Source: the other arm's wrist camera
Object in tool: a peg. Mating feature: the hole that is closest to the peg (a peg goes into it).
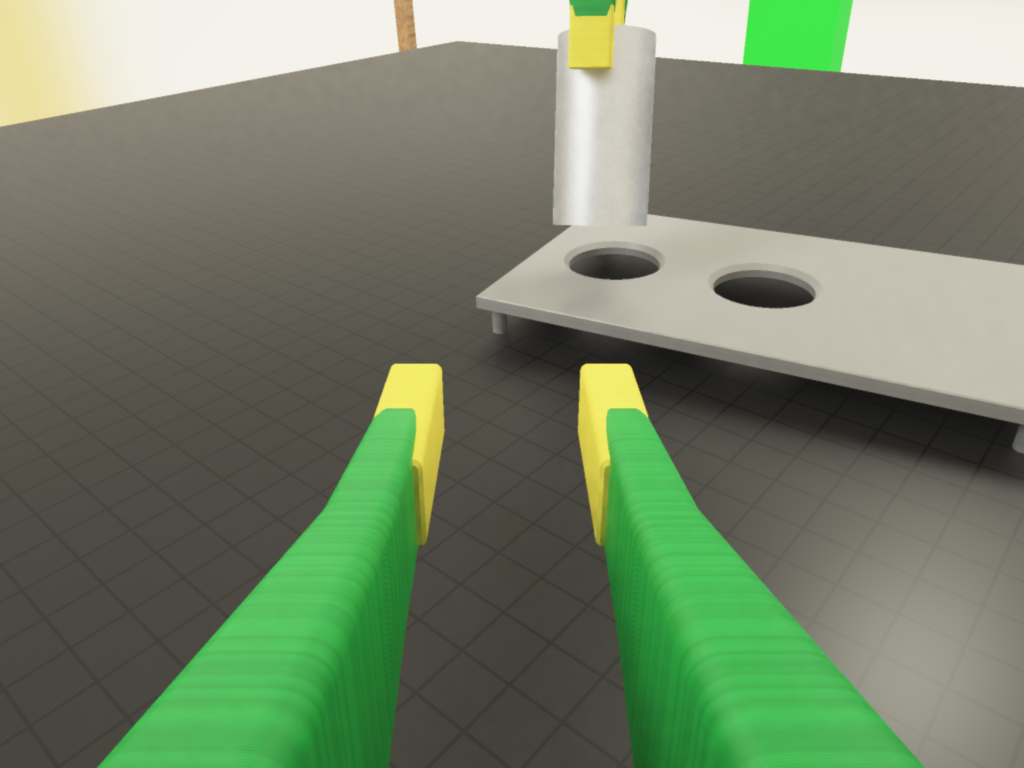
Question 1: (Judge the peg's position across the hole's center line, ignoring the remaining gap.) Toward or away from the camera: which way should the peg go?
Away from the camera
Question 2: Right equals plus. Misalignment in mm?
-5 mm
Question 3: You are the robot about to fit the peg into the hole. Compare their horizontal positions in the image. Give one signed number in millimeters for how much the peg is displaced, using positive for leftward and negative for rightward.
+5 mm
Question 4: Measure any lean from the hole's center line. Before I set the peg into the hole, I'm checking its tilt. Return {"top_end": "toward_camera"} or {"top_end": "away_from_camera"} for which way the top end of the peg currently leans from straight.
{"top_end": "away_from_camera"}
